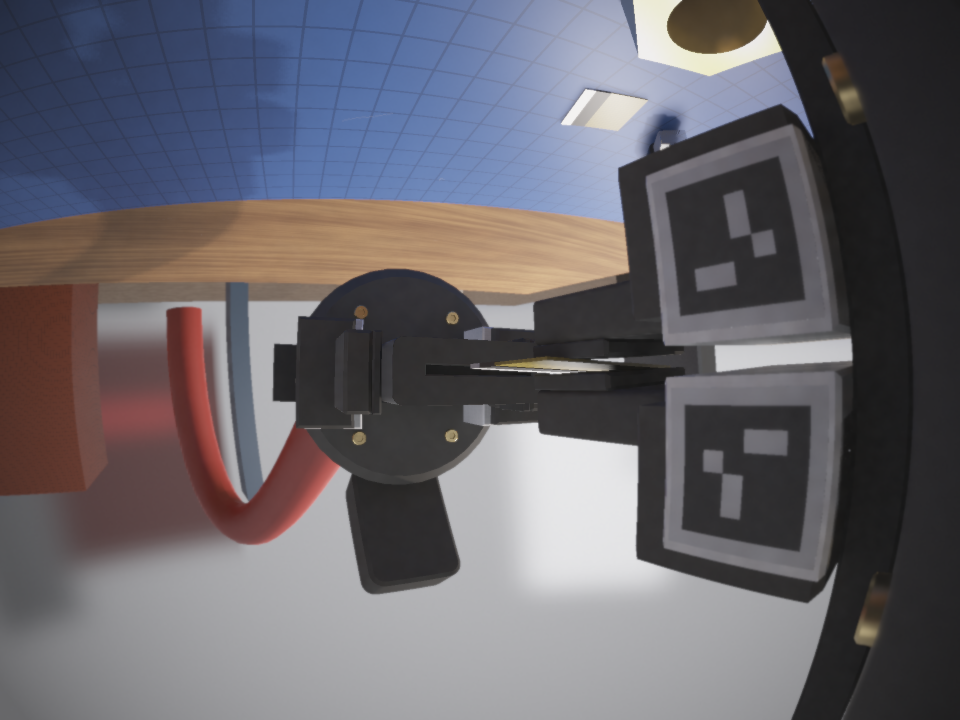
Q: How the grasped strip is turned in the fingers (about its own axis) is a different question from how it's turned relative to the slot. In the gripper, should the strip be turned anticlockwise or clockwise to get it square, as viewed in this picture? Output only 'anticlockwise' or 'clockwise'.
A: anticlockwise
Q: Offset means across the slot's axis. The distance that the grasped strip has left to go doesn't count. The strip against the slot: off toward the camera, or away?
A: away
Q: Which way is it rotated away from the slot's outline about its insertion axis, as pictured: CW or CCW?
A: CW
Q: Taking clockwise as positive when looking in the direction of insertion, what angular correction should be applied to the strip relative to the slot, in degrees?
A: -1.9°
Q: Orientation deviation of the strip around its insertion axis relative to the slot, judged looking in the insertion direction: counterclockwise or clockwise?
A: clockwise
